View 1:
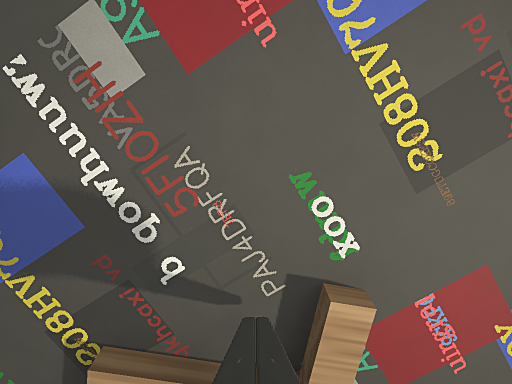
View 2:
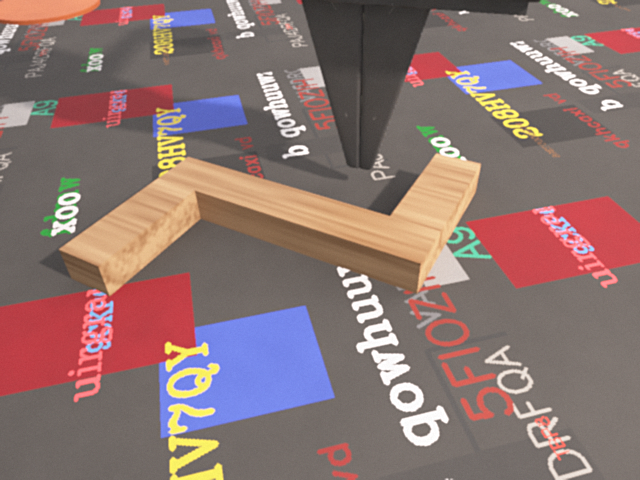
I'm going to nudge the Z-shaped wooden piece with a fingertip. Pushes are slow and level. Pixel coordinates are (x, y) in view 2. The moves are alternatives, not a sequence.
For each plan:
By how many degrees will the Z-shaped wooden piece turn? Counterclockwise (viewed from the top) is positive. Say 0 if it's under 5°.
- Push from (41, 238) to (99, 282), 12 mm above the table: 14
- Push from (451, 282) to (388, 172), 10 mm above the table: 29
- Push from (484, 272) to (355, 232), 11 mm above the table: 0
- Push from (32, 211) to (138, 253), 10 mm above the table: 11
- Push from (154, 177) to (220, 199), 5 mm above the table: 0
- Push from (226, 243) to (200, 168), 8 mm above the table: -21
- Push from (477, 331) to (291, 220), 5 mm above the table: 11
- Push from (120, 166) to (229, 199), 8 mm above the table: 0
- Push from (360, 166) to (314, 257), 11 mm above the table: -21
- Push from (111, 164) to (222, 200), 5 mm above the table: 0
